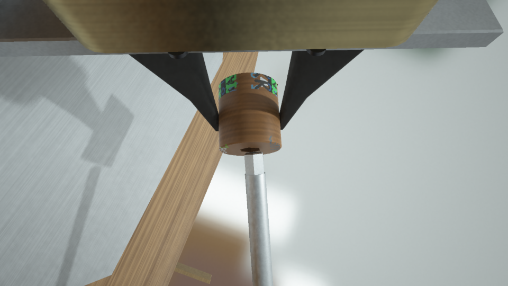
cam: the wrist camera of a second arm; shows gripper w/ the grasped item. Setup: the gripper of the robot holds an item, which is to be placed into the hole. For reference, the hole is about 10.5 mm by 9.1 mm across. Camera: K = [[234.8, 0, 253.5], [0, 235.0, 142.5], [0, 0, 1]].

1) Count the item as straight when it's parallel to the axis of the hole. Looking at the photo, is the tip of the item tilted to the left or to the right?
To the left.
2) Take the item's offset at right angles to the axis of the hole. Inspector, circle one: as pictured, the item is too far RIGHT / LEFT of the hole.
Right
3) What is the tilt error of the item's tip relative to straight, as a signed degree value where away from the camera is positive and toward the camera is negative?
-16°
